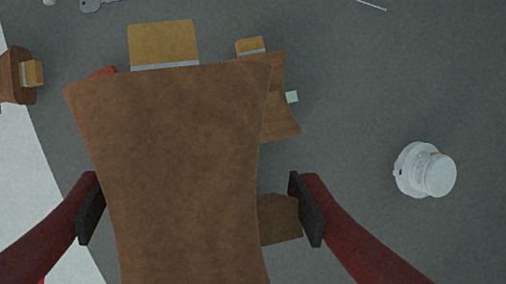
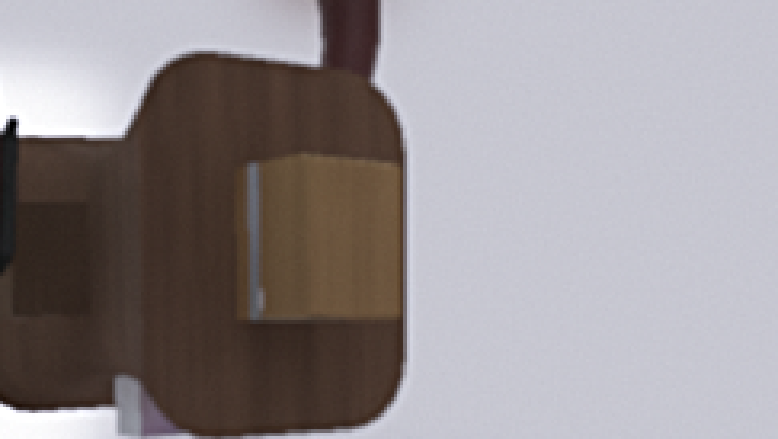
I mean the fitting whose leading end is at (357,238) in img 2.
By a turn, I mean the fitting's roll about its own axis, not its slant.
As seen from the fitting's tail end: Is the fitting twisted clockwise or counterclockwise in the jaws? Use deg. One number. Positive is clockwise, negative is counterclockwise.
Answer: 9
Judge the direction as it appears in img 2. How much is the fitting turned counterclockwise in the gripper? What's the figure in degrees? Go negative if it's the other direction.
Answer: 9
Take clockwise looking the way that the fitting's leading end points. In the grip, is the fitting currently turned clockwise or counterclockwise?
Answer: clockwise
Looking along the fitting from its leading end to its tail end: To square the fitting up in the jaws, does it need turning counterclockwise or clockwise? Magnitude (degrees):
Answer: clockwise, 9°
